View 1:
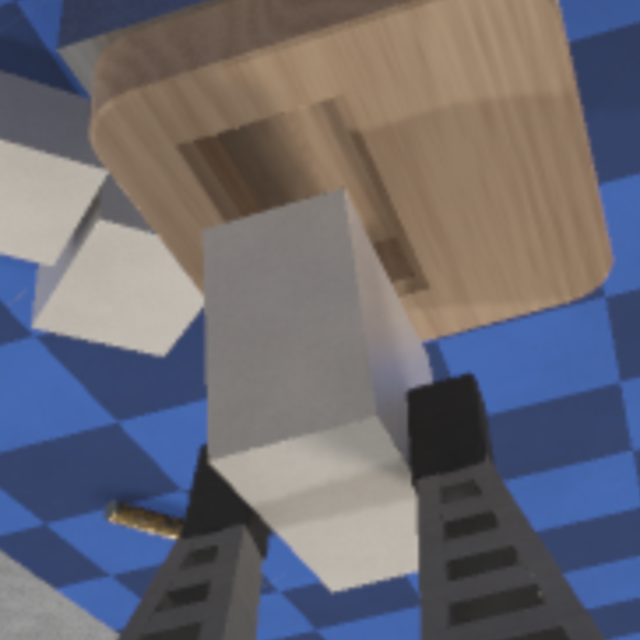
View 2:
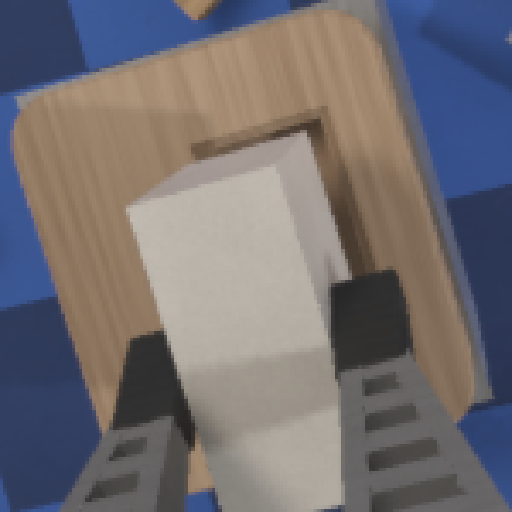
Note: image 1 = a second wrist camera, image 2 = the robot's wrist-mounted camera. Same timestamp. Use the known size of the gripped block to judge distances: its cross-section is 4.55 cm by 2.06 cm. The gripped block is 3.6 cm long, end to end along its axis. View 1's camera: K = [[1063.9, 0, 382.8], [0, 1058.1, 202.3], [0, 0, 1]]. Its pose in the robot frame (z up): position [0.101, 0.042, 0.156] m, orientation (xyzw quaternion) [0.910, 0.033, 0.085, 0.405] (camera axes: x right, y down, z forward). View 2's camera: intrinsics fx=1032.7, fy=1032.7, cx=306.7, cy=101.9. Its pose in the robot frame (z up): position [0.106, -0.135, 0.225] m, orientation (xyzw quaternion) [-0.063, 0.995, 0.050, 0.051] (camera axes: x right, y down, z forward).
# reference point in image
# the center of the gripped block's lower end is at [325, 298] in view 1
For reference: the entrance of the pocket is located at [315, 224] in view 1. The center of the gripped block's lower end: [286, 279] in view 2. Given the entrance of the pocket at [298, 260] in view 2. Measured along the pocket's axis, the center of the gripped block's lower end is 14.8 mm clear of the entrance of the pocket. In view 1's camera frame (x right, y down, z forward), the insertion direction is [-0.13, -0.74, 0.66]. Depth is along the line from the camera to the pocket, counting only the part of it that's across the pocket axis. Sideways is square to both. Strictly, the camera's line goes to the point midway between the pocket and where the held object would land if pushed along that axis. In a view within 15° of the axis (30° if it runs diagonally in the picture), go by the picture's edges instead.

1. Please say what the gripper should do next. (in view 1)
It's lined up and straight, so guide it straight in.

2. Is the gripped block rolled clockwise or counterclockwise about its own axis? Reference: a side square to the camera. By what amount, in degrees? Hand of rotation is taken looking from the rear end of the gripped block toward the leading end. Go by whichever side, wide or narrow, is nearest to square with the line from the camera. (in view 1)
14.7 degrees counterclockwise

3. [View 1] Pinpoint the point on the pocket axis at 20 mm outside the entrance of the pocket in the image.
[327, 324]

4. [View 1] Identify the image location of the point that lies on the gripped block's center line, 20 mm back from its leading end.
[339, 412]

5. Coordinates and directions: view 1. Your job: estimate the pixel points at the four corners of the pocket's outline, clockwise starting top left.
[193, 150], [333, 107], [417, 285], [301, 317]

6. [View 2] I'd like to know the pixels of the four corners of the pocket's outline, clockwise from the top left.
[203, 152], [319, 119], [394, 368], [279, 398]

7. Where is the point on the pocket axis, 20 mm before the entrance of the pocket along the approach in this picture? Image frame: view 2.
[284, 291]

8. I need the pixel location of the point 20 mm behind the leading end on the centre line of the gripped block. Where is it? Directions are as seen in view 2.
[269, 316]

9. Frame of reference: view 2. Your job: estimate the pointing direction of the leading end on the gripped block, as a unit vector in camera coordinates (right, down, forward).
[0.11, -0.09, 0.99]

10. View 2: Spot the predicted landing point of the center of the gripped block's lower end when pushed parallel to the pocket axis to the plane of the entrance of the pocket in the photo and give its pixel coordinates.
[297, 258]

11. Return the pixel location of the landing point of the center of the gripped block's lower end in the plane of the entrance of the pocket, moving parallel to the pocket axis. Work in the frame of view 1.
[317, 225]
